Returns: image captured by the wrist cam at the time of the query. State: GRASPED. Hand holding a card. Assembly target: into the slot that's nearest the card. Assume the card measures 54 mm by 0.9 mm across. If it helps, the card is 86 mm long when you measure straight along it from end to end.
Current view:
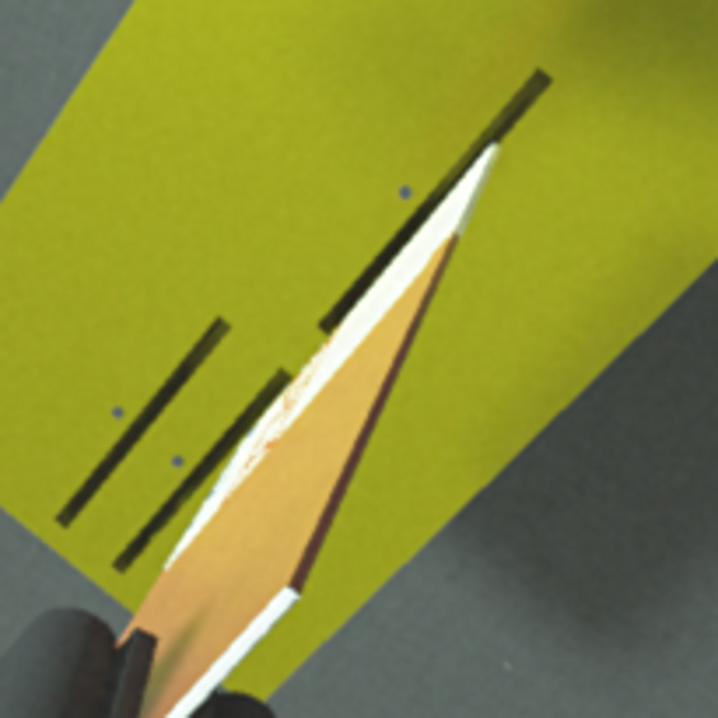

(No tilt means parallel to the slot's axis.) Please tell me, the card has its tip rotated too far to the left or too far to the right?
Too far to the left.
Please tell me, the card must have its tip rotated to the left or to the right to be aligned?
To the right.
